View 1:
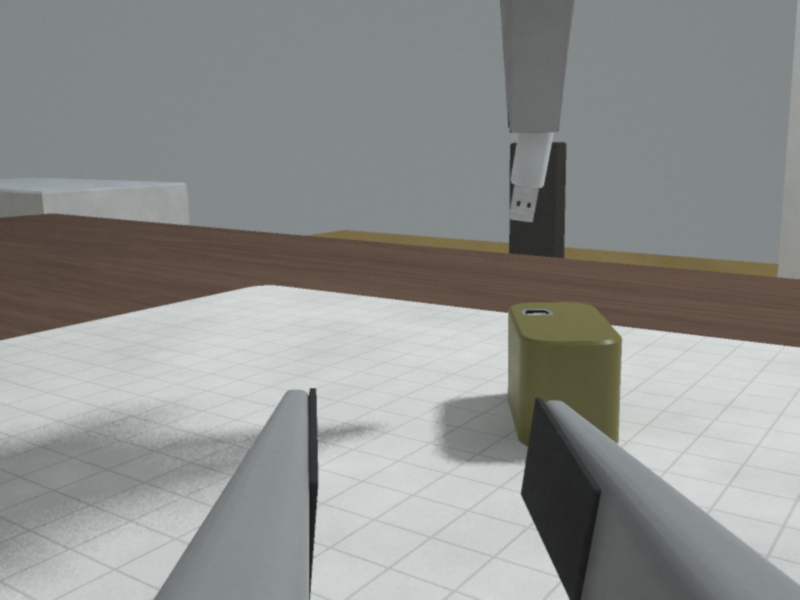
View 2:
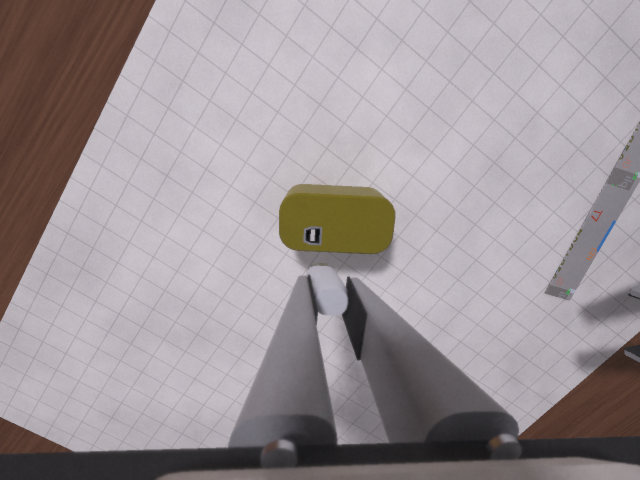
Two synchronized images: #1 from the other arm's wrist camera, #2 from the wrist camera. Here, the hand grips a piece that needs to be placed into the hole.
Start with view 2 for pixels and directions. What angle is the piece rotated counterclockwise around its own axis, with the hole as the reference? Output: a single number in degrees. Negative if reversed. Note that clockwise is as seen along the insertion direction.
-3

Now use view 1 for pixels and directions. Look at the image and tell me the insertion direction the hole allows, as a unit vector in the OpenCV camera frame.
[0.02, 0.98, 0.20]

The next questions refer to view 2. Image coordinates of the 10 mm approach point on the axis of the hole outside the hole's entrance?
(312, 241)

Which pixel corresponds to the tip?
(317, 271)

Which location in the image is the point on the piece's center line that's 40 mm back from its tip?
(330, 301)

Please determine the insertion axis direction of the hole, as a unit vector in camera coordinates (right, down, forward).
[0.00, -0.30, 0.95]

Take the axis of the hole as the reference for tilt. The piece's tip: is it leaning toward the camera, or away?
away

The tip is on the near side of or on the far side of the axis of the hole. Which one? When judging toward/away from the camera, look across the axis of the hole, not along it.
far side

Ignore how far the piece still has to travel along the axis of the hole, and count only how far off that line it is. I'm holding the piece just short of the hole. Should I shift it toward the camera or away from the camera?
I should shift it toward the camera.

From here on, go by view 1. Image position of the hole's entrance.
(536, 312)

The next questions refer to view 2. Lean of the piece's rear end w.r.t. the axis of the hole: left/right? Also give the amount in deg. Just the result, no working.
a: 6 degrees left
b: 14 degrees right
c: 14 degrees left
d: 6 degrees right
d

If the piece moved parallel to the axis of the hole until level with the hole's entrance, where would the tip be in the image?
(318, 247)

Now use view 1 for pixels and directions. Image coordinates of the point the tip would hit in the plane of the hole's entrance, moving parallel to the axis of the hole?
(519, 314)

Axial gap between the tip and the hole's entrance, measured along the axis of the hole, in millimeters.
33.5 mm

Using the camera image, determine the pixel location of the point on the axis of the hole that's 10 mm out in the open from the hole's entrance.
(537, 284)

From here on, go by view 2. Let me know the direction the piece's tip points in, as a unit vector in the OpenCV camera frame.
[-0.11, -0.15, 0.98]

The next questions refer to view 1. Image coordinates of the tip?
(520, 218)

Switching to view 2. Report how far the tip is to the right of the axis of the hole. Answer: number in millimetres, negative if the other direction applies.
+3.3

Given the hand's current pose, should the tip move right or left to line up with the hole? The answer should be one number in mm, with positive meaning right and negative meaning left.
-3.3

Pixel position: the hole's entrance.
(312, 235)
